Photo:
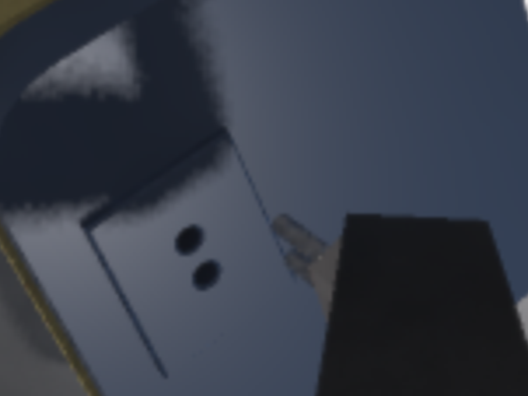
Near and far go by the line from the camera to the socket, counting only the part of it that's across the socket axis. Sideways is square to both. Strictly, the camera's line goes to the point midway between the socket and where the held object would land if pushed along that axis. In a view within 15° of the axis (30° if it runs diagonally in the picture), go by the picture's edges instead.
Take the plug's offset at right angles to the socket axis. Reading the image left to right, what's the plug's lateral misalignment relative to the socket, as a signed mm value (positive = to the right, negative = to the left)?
+7 mm
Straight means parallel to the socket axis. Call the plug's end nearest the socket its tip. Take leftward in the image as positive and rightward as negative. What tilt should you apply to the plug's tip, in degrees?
-6°
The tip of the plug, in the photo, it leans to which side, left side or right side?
left
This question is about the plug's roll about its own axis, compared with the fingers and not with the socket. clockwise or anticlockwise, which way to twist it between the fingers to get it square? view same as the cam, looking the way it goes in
clockwise
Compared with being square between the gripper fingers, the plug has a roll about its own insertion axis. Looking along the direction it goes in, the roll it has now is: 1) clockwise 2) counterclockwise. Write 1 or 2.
2
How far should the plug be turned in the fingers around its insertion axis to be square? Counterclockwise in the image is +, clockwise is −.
-21°
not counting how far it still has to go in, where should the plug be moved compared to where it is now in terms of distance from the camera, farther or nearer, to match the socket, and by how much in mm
farther, 4 mm
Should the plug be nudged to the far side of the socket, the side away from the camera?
Yes
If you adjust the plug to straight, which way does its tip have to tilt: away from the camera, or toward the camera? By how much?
Away from the camera, 9 degrees
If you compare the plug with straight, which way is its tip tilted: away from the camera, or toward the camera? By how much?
Toward the camera, 9 degrees
